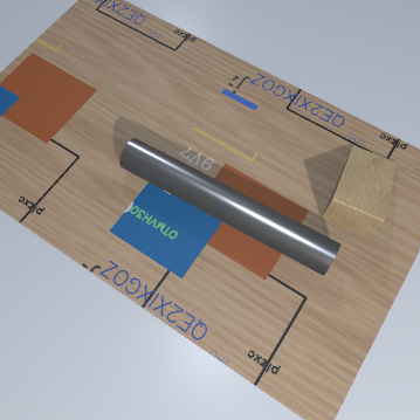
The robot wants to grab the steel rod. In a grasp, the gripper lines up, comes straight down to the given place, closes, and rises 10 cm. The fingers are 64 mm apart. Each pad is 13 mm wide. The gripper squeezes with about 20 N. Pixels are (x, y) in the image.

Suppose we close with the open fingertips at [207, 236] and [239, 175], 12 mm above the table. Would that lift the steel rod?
Yes
